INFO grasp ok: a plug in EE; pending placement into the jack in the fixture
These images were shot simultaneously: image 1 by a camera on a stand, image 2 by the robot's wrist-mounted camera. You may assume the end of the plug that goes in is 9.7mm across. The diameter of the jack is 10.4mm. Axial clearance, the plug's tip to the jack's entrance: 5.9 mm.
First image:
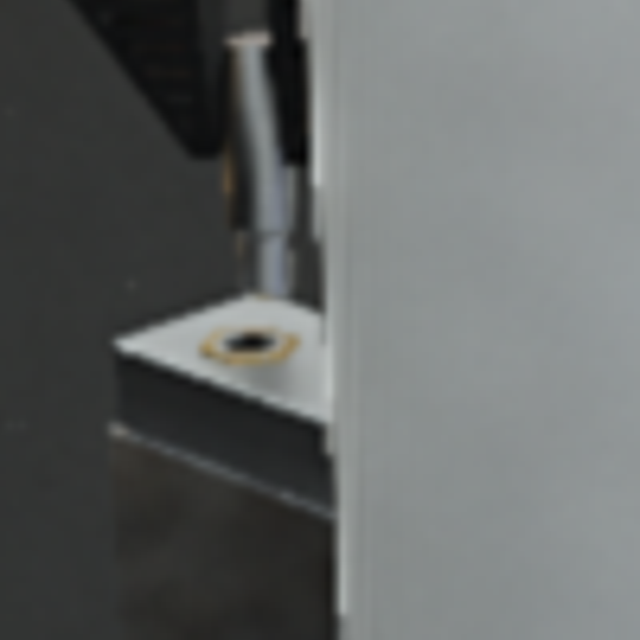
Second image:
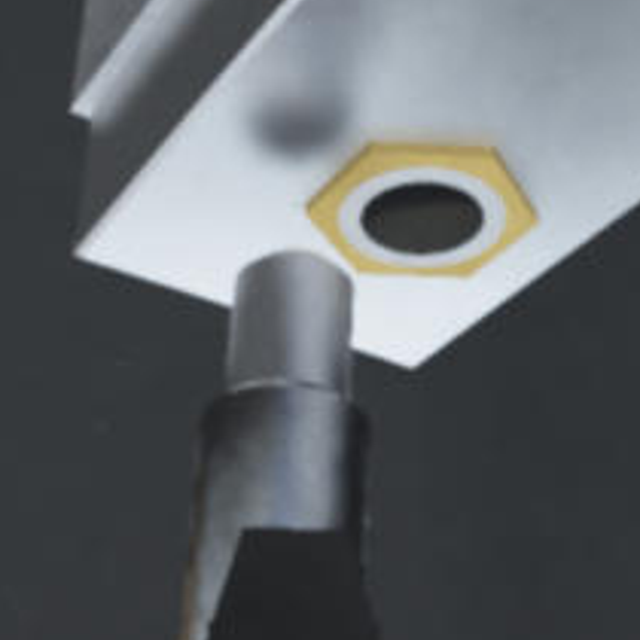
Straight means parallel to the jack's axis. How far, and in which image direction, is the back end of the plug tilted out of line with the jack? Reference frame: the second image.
2.2° to the left

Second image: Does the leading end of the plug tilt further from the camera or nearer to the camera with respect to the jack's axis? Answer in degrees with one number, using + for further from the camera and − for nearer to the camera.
-1.6

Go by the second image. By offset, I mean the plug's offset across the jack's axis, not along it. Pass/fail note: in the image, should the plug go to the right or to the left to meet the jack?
To the right

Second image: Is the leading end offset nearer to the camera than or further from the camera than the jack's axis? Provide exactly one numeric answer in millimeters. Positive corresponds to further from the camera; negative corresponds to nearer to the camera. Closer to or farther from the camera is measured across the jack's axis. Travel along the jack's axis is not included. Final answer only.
-0.8
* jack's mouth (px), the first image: (249, 343)
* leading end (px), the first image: (266, 295)
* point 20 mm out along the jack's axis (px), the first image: (244, 242)
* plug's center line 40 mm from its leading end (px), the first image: (253, 91)
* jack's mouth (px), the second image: (422, 219)
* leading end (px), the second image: (295, 271)
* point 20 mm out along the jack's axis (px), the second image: (428, 429)
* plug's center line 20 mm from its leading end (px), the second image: (280, 497)
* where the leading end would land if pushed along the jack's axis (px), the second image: (296, 213)
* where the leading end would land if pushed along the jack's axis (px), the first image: (268, 324)
